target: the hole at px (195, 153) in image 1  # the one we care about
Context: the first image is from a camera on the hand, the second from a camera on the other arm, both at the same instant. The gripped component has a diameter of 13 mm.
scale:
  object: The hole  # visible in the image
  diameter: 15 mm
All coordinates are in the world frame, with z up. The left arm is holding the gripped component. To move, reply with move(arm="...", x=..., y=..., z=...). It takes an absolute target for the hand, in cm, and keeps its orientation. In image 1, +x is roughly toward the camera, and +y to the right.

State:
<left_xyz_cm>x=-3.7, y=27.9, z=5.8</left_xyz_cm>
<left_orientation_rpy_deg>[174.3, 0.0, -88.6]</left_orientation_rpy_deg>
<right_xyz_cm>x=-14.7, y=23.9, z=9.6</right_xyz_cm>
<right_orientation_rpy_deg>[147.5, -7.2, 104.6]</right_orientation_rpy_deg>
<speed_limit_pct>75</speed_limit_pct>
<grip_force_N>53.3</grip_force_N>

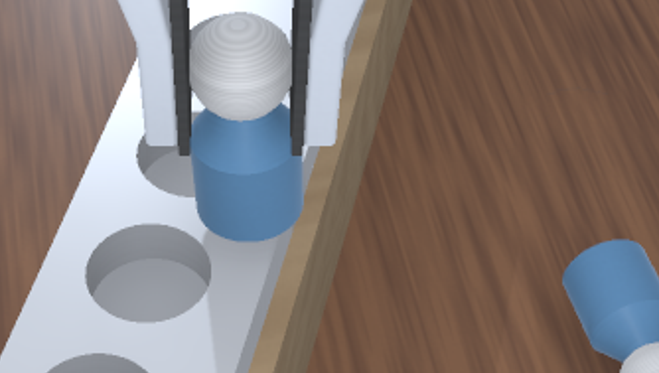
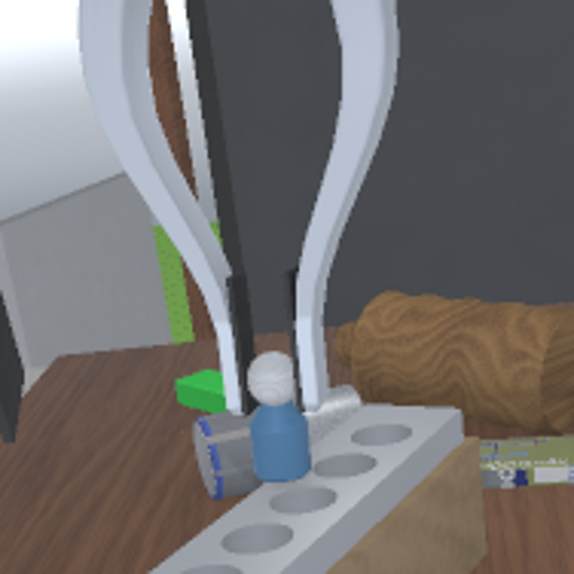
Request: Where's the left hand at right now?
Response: x=-3.7, y=27.9, z=5.8
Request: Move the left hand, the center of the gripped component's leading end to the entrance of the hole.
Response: move(arm="left", x=-4.8, y=27.2, z=5.6)
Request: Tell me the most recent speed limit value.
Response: 75%
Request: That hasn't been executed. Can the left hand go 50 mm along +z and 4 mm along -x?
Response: move(arm="left", x=-4.1, y=27.9, z=10.8)
